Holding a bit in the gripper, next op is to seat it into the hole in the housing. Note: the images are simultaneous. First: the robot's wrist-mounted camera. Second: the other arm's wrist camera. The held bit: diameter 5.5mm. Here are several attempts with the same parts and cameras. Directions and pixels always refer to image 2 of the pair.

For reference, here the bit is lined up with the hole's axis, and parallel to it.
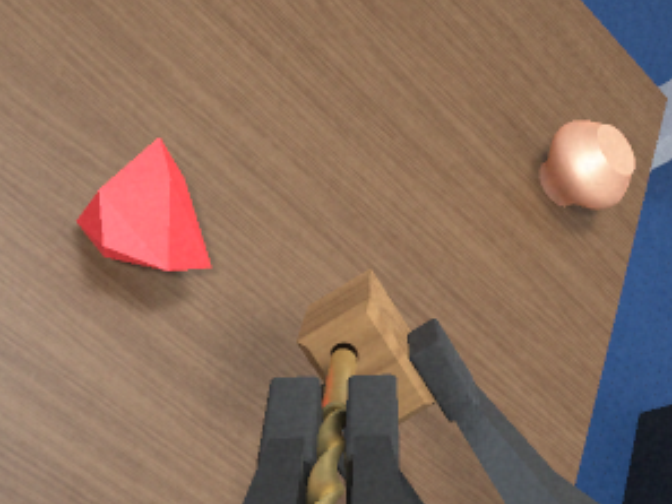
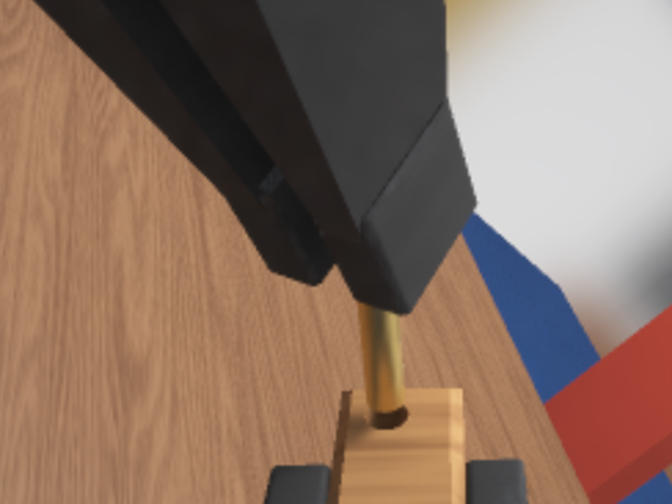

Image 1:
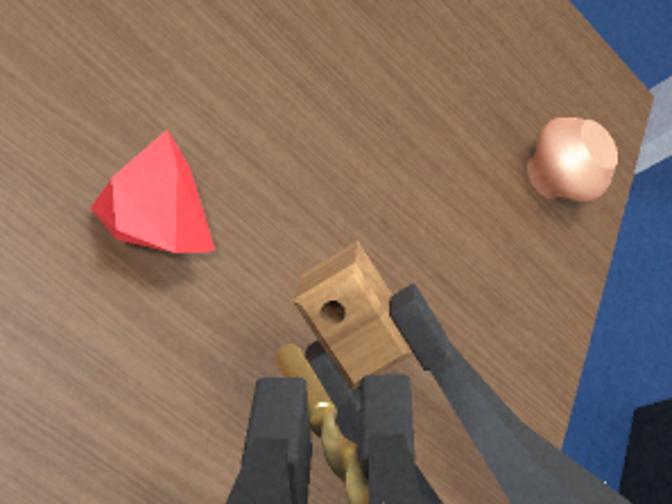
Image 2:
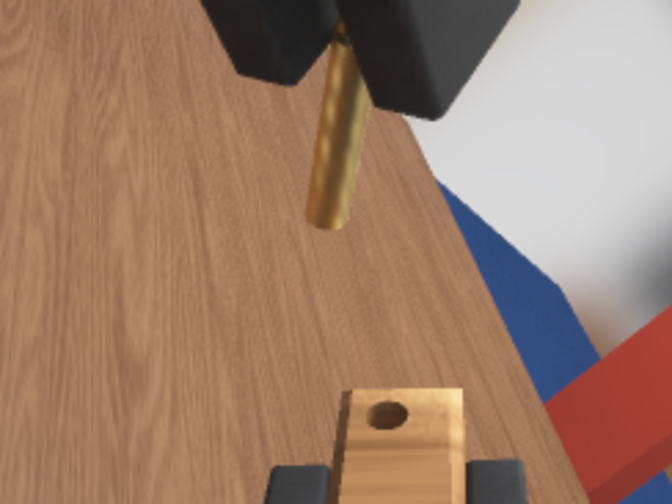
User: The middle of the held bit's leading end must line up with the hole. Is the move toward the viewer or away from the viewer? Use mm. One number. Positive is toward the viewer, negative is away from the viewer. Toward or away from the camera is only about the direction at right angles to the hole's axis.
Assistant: 4.7
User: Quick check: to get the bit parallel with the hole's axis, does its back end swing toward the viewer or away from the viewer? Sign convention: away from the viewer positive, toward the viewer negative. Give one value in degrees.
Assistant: 15
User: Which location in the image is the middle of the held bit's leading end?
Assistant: [325, 218]
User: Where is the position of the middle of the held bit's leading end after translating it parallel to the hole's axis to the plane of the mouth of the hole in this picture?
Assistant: [346, 398]

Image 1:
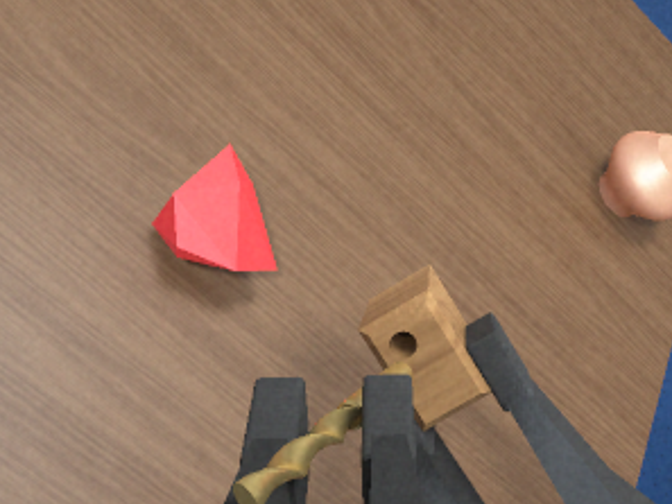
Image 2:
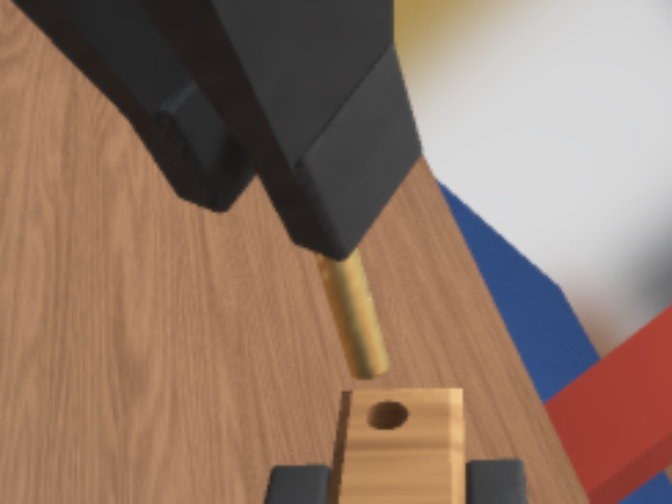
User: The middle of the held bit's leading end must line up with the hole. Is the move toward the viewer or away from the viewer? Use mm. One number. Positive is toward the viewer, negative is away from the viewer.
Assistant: -2.4
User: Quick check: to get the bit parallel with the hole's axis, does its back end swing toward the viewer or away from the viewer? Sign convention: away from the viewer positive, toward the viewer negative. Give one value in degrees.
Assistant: -13
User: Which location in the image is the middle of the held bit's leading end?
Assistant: [370, 372]
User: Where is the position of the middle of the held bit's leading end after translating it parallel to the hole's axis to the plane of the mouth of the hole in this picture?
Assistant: [375, 428]

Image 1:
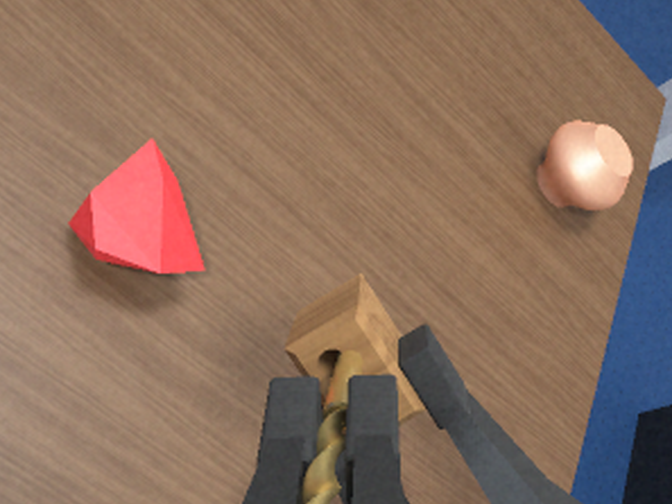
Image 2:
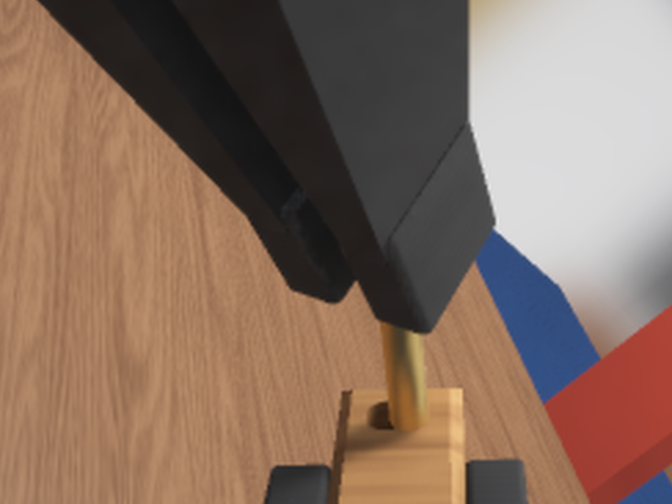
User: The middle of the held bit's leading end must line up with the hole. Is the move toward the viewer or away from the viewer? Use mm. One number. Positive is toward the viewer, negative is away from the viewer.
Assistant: -1.9
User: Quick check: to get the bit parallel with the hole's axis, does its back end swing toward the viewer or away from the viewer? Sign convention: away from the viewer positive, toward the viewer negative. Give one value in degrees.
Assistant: -2
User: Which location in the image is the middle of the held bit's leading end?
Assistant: [409, 421]
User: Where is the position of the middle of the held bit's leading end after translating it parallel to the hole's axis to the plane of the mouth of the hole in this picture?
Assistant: [409, 422]

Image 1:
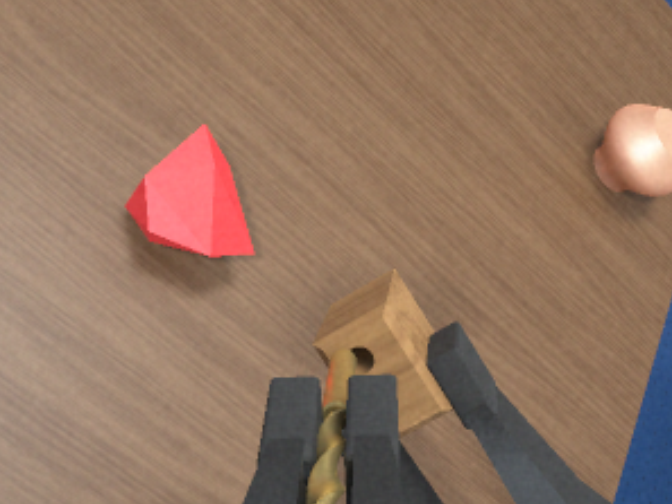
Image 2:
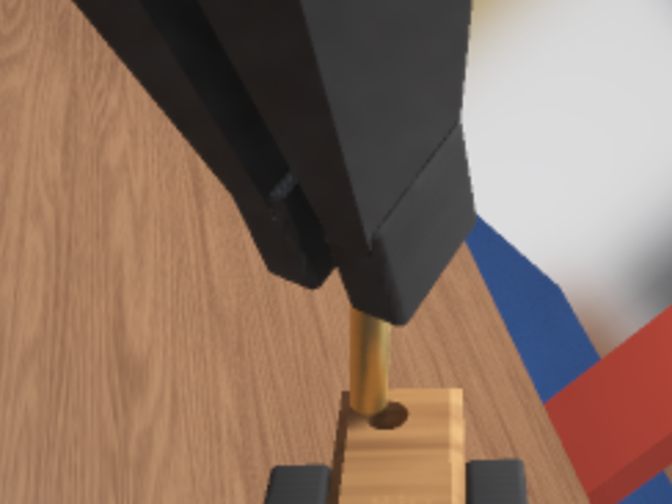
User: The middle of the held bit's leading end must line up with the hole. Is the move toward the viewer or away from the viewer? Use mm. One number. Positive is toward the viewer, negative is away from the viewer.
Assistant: 2.2
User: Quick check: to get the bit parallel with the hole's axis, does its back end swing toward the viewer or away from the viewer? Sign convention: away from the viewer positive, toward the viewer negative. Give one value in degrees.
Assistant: 1
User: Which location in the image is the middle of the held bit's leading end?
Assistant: [368, 404]
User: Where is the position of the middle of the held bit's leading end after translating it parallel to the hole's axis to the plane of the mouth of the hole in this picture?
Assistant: [368, 407]
